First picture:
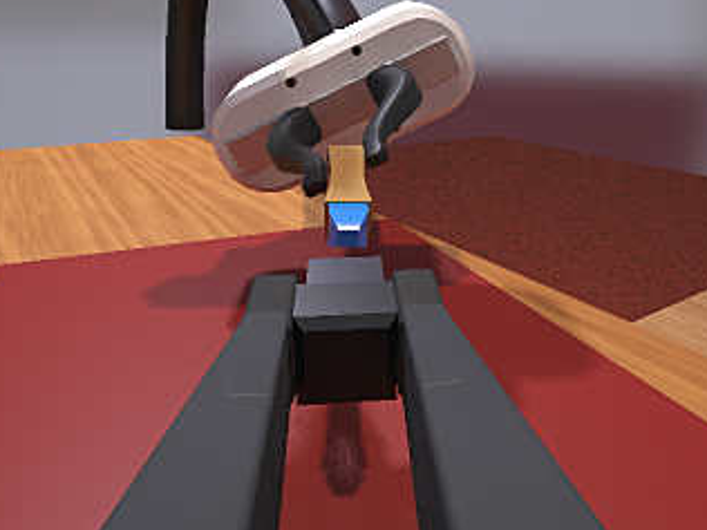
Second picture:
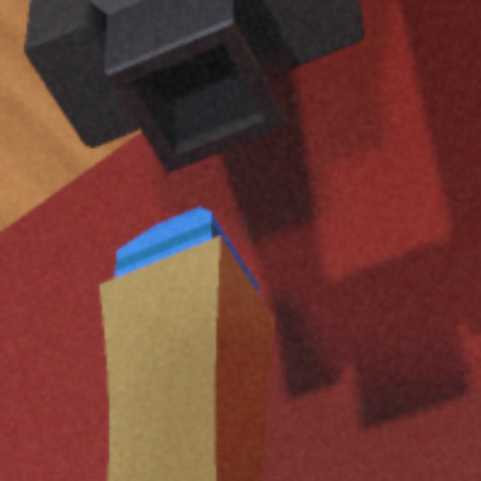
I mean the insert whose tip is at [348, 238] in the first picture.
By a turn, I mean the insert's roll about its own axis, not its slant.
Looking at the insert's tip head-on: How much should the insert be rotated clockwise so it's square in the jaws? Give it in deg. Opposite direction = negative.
-28
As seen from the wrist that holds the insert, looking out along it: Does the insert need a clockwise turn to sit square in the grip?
yes
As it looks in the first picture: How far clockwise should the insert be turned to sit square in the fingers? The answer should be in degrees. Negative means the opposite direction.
-28
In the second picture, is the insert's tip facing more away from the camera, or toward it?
away
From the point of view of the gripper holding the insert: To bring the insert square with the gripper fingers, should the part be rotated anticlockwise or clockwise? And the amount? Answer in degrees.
clockwise, 28°
